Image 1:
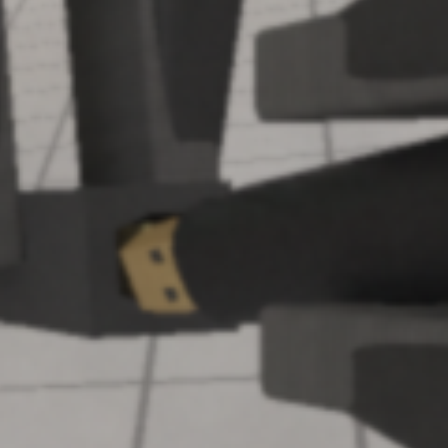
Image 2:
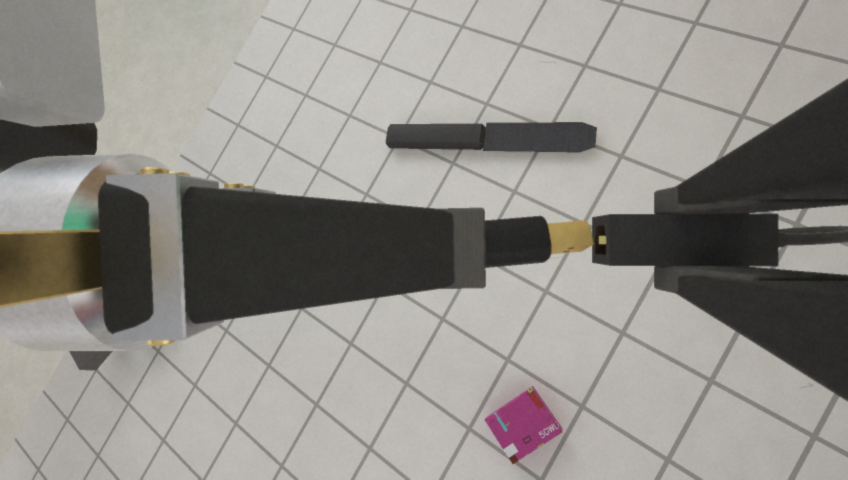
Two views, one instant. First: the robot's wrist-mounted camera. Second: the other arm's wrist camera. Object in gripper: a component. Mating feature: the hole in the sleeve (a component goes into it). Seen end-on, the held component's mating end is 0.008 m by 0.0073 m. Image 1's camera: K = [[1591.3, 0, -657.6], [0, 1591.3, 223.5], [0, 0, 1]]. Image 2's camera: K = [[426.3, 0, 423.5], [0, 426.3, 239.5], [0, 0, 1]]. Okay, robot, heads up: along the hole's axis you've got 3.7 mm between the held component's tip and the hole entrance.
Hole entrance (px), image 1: [161, 259]
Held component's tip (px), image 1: [166, 268]
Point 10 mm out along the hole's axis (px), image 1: [214, 262]
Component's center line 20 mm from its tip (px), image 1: [305, 243]
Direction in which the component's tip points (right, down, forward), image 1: [-0.03, 0.13, 0.99]
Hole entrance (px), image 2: [600, 239]
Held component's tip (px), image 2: [585, 235]
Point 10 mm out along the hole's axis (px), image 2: [563, 239]
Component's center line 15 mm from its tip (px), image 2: [533, 240]
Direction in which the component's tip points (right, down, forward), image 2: [0.99, -0.09, 0.06]
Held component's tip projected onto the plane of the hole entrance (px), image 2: [599, 235]
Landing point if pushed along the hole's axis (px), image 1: [147, 267]

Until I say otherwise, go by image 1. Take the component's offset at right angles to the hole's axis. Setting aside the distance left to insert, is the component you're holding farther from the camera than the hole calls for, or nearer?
Nearer

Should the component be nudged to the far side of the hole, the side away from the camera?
Yes

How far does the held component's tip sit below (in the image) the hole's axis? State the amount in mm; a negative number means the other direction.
+0.8

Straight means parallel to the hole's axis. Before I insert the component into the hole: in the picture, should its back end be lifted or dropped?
Dropped

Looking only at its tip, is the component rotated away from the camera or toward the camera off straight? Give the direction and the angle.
Toward the camera, 4°

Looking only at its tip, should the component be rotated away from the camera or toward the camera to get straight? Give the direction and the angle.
Away from the camera, 4°

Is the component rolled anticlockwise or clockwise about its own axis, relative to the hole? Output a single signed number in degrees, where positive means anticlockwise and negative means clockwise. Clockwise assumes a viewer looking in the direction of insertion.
+15

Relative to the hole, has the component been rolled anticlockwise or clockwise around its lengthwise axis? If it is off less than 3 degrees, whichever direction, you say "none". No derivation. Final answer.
Anticlockwise

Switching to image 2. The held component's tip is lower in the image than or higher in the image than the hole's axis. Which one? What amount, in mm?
1.3 mm higher

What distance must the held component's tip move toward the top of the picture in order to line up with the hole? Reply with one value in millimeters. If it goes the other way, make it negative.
-1.3
